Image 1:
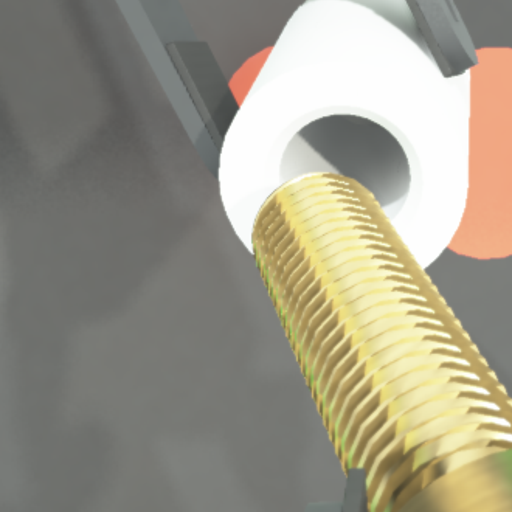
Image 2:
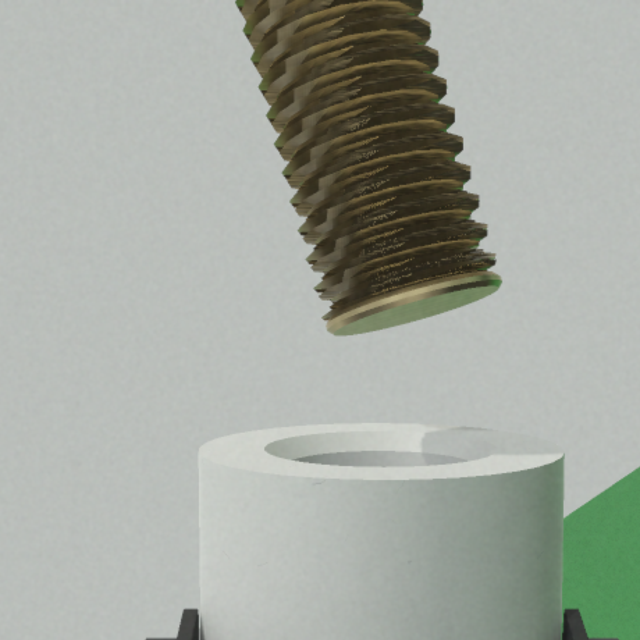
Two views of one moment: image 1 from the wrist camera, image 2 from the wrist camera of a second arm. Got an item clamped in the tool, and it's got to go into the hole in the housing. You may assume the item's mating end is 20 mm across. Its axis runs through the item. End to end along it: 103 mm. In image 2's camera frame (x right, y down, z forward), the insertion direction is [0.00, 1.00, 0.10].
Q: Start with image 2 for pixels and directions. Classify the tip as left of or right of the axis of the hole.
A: right
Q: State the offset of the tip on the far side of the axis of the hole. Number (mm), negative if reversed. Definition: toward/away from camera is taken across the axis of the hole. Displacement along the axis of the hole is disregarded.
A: 1.3
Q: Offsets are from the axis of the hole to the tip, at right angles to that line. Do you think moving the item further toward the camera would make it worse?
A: No
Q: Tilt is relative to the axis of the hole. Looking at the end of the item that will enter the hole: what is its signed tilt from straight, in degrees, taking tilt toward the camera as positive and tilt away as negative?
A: 9°
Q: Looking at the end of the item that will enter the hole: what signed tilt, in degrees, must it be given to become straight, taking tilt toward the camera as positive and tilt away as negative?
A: -9°
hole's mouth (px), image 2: [380, 447]
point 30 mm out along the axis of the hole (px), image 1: [323, 257]
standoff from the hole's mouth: 14.3 mm
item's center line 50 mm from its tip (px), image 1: [407, 399]
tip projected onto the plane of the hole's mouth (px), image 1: [326, 197]
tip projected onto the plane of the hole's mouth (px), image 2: [415, 445]
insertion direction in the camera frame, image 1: [-0.02, -0.35, 0.94]
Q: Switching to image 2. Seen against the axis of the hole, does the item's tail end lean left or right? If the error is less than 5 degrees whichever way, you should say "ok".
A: left
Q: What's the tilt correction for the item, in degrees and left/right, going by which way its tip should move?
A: 16° left
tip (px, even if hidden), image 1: [316, 232]
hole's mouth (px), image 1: [343, 181]
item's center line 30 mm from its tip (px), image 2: [341, 44]
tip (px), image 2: [415, 311]
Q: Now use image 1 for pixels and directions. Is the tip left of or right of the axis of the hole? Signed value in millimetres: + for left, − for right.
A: 1.9
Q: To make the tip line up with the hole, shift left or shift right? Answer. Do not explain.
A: right
